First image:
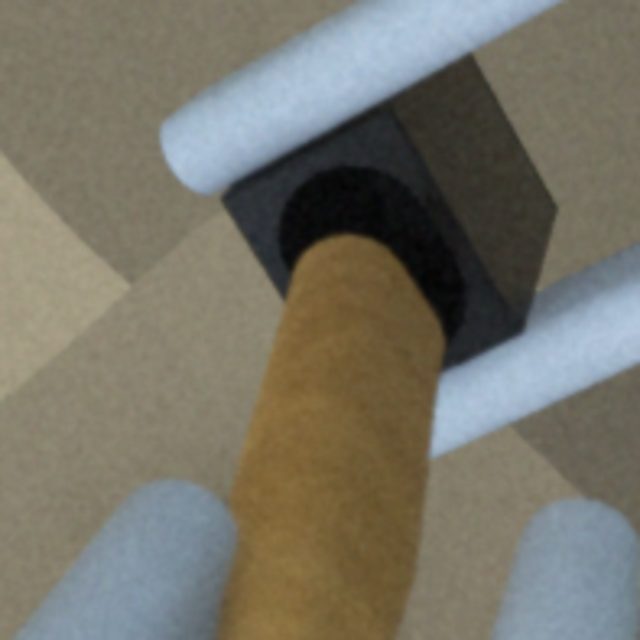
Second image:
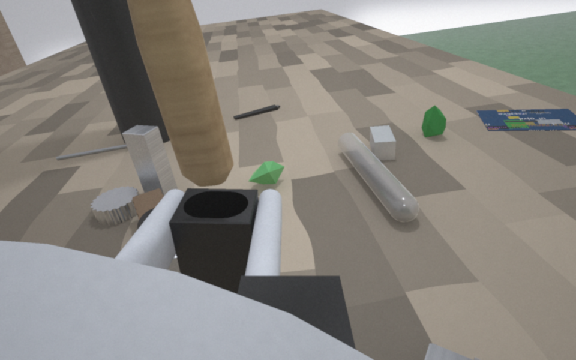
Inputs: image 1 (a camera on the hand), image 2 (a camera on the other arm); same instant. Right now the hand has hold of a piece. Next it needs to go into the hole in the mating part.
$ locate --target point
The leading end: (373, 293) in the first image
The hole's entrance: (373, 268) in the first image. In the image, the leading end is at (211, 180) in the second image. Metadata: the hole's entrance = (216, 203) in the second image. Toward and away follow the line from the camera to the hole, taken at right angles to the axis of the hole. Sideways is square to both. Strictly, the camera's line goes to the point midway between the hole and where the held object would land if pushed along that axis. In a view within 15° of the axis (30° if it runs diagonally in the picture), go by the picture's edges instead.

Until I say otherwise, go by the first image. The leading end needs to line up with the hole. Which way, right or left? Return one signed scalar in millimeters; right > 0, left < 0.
-0.9

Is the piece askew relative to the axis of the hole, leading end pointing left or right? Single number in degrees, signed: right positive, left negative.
-6

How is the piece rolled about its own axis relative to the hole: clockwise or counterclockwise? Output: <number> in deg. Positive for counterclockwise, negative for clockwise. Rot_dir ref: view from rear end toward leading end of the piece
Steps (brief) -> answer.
Across its leading end, its midline runs from (344, 308) to (401, 278)
Matched to the hole, that would run from (344, 307) to (401, 278)
So it's rolled about 1° counterclockwise
=> 1

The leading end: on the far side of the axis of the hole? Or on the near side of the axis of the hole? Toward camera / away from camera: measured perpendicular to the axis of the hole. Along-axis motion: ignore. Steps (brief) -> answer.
The first image: leading end at (373, 293), hole at (373, 268)
The second image: leading end at (211, 180), hole at (216, 203)
Let g be the gap along the axis, d the offset away from the first image's camera, and s the offset to the right in the first image
s ≈ 0.9 mm
In the first image it looks 1.7 mm out along the axis: 0.36 g + 0.93 d - 0.01 s = 1.7
In the second image it looks 6.4 mm out along the axis: 0.83 g + 0.54 d - 0.16 s = 6.4
Solving: g = 8.9 mm, d = -1.6 mm
=> Near side

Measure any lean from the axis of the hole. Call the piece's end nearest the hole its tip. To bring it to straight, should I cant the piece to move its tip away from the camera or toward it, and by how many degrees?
Tip away from the camera, 3°

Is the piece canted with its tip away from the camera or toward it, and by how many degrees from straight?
Tip toward the camera, 3°

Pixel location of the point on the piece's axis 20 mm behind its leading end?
(349, 411)

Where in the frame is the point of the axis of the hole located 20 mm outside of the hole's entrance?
(328, 353)

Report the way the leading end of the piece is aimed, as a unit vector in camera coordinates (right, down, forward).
[-0.08, -0.50, 0.86]

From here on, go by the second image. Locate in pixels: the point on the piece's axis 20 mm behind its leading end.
(191, 110)

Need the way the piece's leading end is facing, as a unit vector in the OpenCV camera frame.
[0.13, 0.84, 0.53]

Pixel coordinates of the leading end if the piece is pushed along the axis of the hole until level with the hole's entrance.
(215, 207)

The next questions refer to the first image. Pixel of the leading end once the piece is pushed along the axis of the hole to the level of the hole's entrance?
(391, 258)
